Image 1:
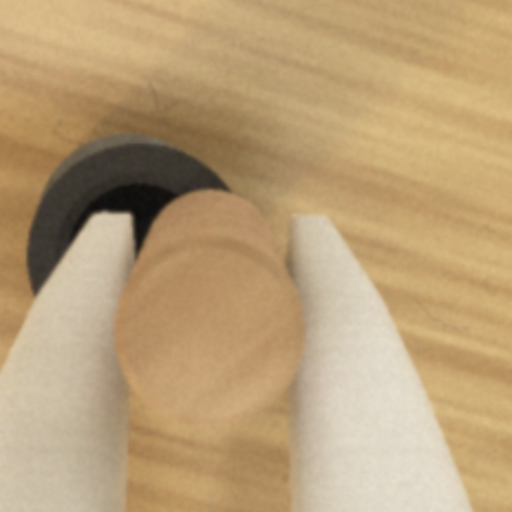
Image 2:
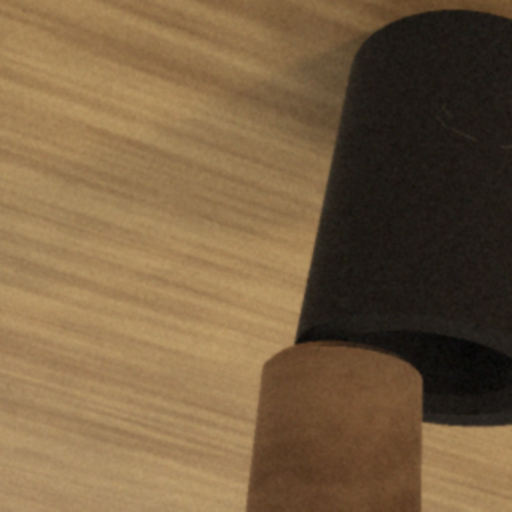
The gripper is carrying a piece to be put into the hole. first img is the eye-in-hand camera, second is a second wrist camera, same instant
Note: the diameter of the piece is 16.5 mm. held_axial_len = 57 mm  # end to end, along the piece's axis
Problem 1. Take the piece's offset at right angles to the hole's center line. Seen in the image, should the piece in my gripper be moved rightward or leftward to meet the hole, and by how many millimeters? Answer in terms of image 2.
Rightward, 9.0 mm
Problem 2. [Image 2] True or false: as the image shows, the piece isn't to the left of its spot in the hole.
False
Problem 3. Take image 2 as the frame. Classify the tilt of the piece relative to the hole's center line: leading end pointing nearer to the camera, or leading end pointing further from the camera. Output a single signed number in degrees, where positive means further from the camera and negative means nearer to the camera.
-0.5
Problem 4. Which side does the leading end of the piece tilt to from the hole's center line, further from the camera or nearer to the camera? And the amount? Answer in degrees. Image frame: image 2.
Nearer, 0.5 degrees
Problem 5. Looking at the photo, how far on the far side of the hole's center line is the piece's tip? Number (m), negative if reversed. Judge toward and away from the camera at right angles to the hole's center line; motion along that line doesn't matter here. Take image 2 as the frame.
-0.0004
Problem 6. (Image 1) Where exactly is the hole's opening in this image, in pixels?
(139, 255)
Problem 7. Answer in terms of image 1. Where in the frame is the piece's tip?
(210, 253)
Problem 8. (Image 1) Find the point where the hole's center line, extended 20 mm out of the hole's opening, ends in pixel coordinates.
(148, 277)
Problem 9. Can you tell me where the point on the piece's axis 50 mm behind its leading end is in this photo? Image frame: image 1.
(209, 320)
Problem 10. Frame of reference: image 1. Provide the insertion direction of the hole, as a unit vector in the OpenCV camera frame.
[-0.12, -0.02, 0.99]
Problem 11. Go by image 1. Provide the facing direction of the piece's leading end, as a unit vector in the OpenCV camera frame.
[-0.02, -0.02, 1.00]
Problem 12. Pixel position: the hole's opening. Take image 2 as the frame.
(429, 376)
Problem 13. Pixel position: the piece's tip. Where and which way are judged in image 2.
(342, 369)
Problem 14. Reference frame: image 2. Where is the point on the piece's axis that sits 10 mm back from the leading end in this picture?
(336, 468)
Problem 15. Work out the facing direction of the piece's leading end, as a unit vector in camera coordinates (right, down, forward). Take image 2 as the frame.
[0.07, -0.81, 0.59]
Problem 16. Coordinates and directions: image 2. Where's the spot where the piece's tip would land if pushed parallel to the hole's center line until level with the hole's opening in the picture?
(343, 360)
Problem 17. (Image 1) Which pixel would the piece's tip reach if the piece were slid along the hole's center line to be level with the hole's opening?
(209, 252)
